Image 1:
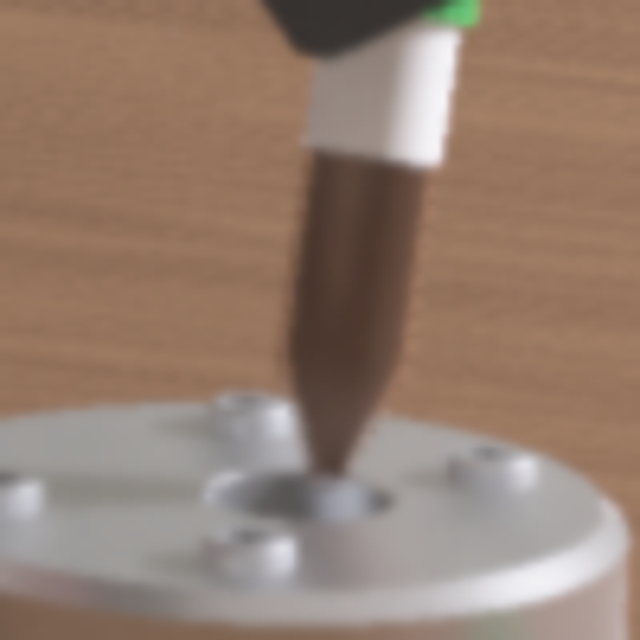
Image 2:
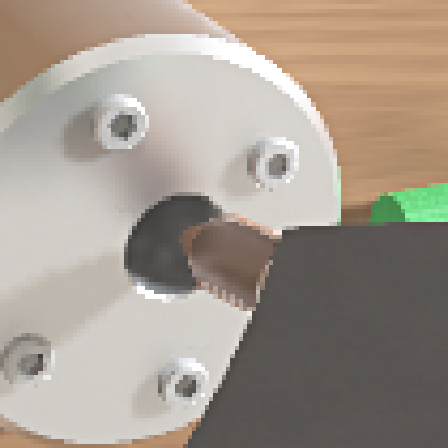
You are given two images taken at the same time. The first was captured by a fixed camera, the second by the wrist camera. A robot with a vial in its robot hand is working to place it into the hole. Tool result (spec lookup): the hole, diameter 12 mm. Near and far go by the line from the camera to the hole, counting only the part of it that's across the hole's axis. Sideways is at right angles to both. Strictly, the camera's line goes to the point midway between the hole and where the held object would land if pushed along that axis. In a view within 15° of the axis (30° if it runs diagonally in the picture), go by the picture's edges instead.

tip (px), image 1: (324,487)
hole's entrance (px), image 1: (300,494)
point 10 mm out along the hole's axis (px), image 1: (306,342)
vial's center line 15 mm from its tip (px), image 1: (357,254)
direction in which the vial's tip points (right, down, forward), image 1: [-0.14, 0.99, 0.09]
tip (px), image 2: (191,238)
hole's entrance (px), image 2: (178,247)
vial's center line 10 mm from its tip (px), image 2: (237,260)
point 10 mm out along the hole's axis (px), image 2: (218,287)
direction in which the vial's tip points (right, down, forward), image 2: [-0.55, -0.22, 0.81]
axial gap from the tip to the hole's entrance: 0 mm
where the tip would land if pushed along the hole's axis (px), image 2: (189,236)
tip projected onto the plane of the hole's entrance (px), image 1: (323,493)

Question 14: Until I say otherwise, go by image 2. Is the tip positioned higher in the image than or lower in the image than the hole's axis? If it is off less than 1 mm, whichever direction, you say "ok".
higher

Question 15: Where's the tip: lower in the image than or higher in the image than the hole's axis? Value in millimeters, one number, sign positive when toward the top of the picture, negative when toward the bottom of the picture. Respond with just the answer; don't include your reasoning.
2

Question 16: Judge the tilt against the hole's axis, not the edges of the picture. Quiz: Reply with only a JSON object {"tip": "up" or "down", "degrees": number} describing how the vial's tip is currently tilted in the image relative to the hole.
{"tip": "down", "degrees": 10}

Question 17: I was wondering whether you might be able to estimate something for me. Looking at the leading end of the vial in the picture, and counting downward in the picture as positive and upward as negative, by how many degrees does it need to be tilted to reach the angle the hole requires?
-10°

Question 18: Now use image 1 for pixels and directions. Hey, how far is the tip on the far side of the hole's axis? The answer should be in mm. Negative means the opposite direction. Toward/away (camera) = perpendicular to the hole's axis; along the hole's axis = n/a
1

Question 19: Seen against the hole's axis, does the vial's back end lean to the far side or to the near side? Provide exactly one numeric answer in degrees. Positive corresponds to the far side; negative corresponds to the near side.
10

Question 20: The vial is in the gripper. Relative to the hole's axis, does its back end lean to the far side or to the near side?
far side
